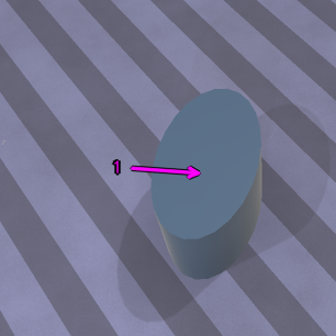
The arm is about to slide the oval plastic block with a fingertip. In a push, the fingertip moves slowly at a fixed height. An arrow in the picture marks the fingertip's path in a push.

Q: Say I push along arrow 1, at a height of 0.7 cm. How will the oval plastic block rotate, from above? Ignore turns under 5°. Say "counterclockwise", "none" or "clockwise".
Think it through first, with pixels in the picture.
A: The push goes from (132, 168) to (198, 173).
In the picture, it goes mostly right.
The center of mass is at (211, 183). Projected to the push's height, it's at (213, 198).
The push's line passes above the center of mass.
Pushing right, above the center of mass, turns it clockwise.
Answer: clockwise
